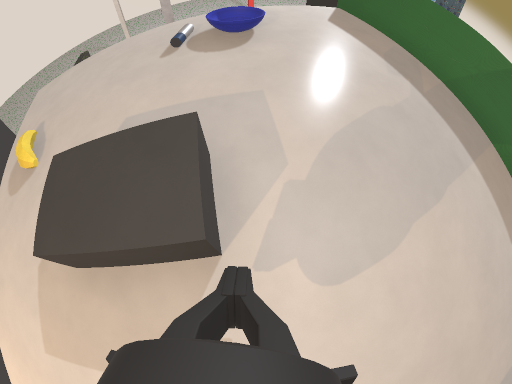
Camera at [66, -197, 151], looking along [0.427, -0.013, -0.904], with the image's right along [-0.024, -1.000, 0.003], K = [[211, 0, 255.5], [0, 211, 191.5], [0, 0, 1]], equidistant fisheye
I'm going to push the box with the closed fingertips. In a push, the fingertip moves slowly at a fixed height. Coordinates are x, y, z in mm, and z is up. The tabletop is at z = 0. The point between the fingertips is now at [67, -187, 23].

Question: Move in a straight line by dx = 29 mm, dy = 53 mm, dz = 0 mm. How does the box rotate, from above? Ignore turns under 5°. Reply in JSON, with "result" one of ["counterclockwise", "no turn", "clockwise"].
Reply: {"result": "counterclockwise"}

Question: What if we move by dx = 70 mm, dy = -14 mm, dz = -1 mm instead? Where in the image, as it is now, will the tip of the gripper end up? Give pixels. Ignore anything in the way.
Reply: [259, 178]

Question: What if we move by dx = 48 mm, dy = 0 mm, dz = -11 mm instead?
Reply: [239, 213]
